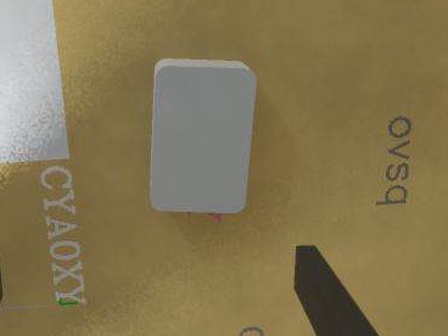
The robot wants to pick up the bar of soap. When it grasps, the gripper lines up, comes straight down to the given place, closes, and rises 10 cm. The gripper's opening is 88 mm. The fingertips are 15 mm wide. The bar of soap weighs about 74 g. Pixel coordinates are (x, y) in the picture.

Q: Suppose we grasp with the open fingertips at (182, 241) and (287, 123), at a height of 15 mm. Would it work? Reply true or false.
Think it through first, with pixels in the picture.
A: Way in: clear.
The fingers overlap it by 8 mm from their tips.
They meet a corner or a slope.
That's too steep for friction to hold.
Answer: false
